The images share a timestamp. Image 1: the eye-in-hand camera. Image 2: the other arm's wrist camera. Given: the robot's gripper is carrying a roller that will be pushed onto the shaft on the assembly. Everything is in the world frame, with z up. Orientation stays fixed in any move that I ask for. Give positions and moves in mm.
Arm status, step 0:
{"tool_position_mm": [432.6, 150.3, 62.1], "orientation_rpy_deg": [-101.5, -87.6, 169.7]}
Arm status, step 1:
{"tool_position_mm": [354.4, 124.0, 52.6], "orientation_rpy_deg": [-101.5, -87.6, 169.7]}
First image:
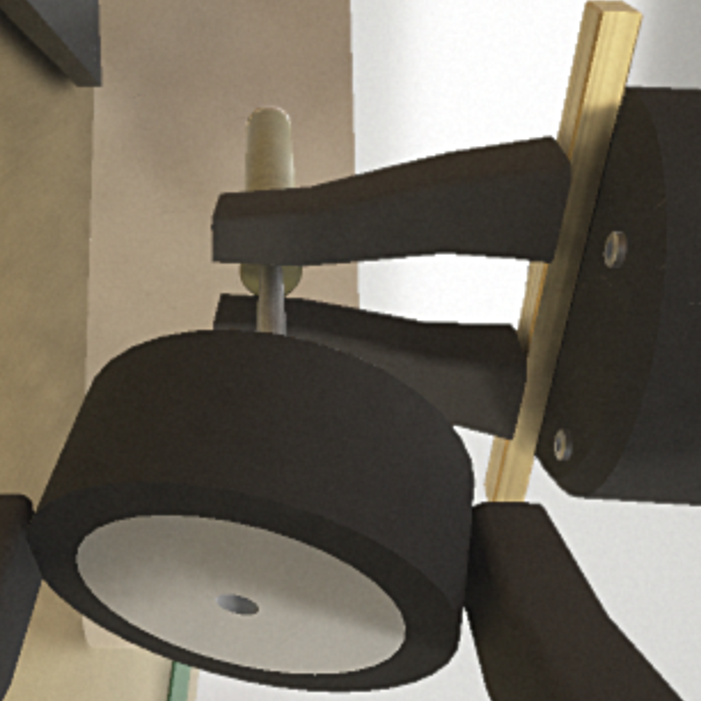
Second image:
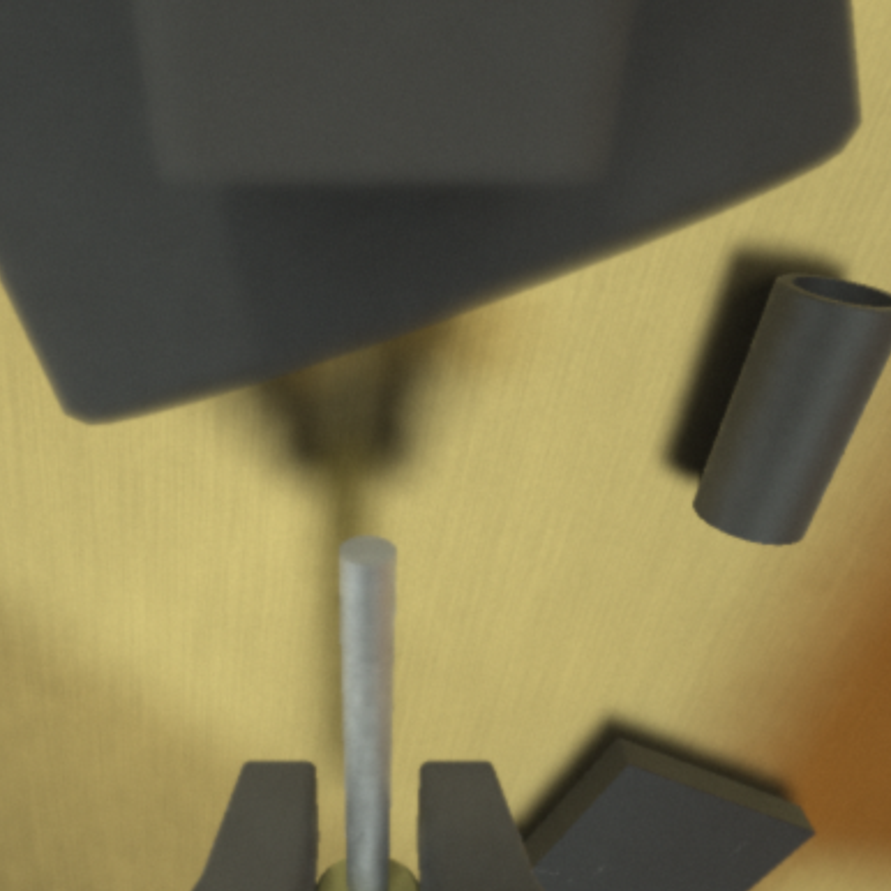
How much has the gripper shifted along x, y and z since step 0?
[-78.2, -26.3, -9.5]

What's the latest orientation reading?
[-101.5, -87.6, 169.7]
